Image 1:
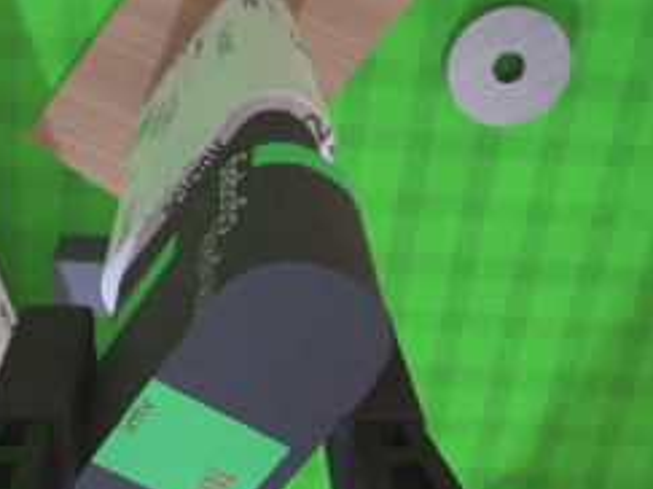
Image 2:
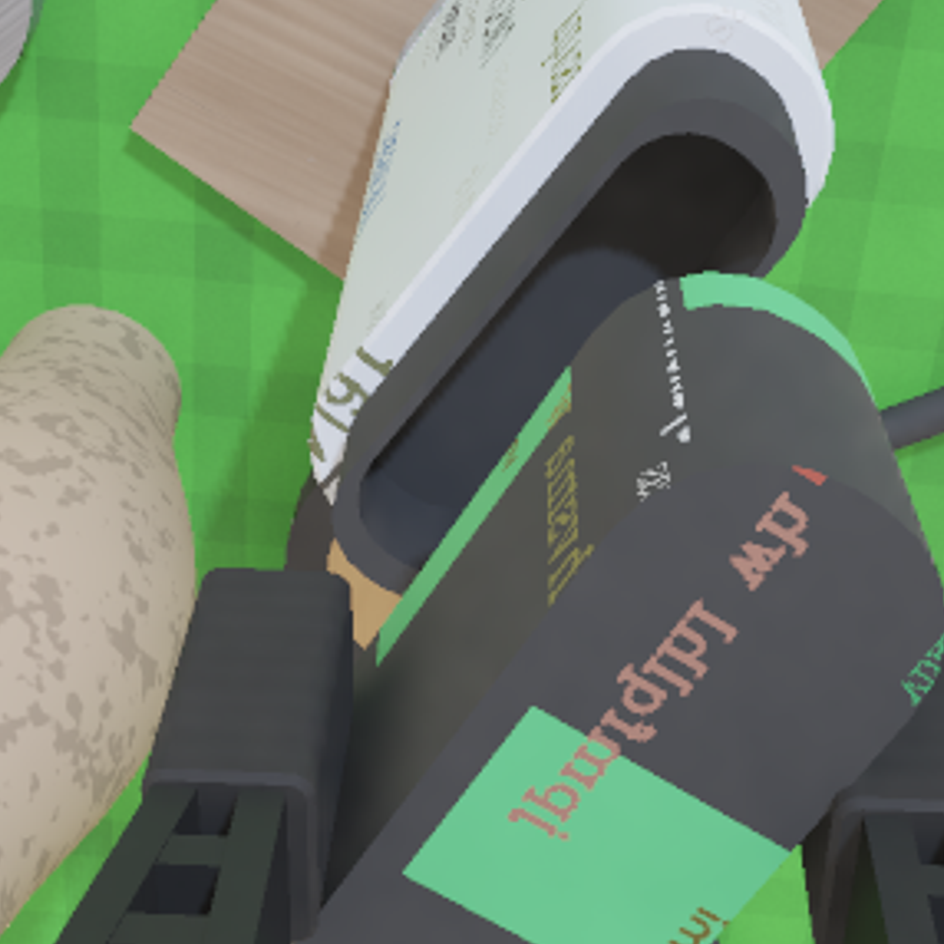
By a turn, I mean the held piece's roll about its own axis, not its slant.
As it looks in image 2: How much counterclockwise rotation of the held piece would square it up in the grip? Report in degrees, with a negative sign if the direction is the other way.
31
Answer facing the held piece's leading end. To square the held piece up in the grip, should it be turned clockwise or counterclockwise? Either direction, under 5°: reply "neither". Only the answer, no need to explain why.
Clockwise
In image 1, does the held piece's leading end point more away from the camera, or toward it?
Away
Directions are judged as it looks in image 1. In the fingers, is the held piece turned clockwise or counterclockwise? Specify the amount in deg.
31° clockwise
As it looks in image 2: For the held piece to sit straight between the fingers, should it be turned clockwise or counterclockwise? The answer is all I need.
Counterclockwise
